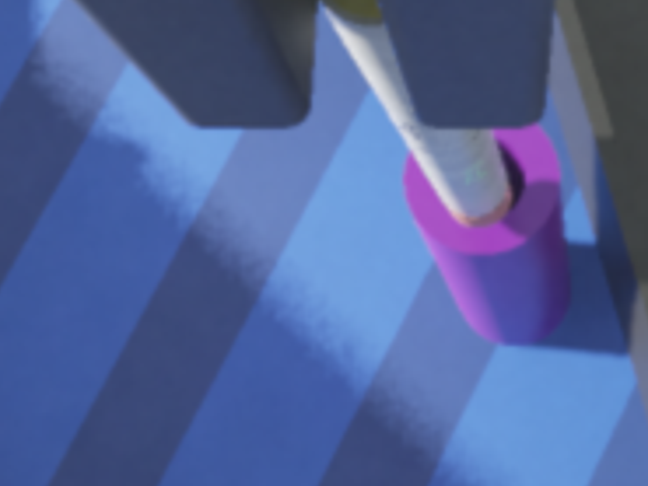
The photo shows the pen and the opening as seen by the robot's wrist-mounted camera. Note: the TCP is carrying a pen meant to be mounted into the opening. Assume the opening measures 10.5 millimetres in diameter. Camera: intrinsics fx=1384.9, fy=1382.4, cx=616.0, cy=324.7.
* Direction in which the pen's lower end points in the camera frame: [-0.02, 0.07, 1.00]
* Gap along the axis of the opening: 2.1 mm
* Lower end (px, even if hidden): (479, 198)
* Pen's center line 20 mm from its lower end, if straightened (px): (462, 144)
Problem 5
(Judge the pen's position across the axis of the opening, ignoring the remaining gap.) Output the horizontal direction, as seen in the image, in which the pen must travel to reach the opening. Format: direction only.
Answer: right
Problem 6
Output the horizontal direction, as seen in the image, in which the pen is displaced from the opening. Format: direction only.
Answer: left
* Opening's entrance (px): (481, 178)
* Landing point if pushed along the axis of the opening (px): (481, 202)
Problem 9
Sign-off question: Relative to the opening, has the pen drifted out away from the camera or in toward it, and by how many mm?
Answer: In toward the camera, 2.9 mm
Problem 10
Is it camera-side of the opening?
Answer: Yes.
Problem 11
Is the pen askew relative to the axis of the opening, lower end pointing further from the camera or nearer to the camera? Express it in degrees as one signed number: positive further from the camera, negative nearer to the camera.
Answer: 6
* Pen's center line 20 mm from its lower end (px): (464, 165)
